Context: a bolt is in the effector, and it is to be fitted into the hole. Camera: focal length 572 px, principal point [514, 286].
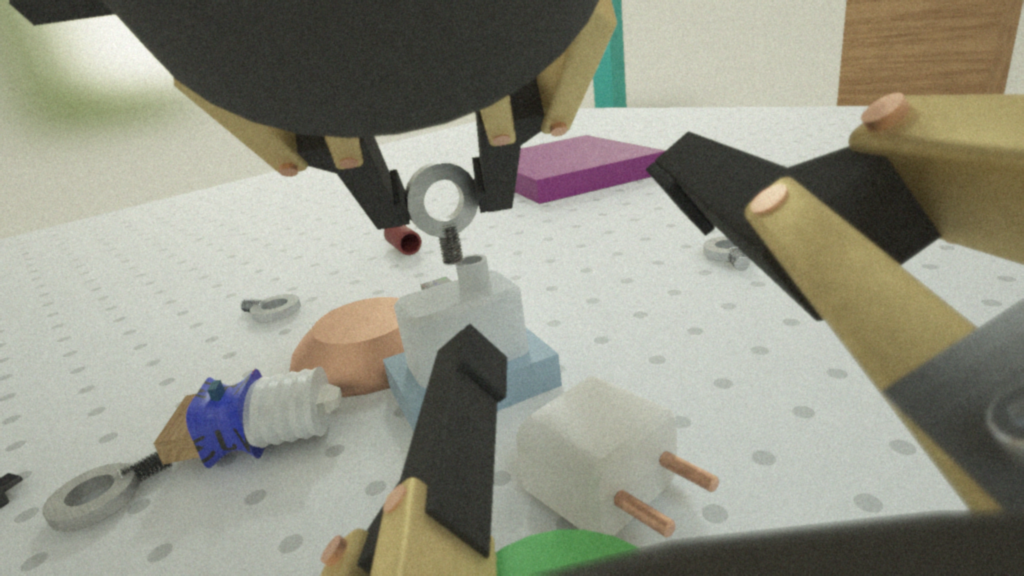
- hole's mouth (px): [470, 260]
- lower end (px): [453, 261]
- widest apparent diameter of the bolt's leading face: 21 px
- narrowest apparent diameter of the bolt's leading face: 7 px
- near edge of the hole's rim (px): [471, 264]
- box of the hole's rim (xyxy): [459, 255, 482, 264]
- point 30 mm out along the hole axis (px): [456, 178]
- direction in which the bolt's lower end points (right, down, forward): [0.13, 0.91, 0.40]
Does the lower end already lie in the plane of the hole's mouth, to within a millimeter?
yes
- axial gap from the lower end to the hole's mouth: 1 mm
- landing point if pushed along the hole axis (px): [453, 263]
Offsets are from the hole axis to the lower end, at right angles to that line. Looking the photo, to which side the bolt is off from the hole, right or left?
Left
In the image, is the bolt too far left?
Yes
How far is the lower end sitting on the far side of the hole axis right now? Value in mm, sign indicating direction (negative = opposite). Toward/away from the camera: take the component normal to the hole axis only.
0
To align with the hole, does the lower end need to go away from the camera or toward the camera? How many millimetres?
0 mm
